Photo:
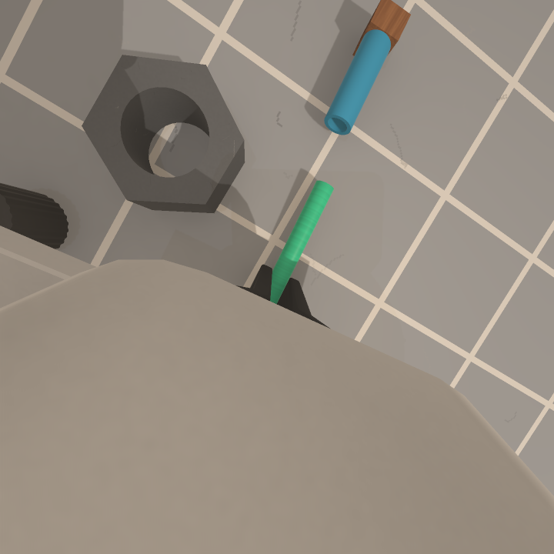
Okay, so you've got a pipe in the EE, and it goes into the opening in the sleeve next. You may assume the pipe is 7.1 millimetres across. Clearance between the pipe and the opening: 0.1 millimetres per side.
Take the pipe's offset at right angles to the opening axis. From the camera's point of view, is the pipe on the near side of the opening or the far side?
The far side.

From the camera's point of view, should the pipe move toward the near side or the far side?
Toward the near side.

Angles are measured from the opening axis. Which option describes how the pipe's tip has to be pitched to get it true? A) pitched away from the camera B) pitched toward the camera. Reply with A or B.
A

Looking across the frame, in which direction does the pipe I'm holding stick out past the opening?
To the right.

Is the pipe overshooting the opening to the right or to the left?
right

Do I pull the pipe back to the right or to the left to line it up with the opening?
left
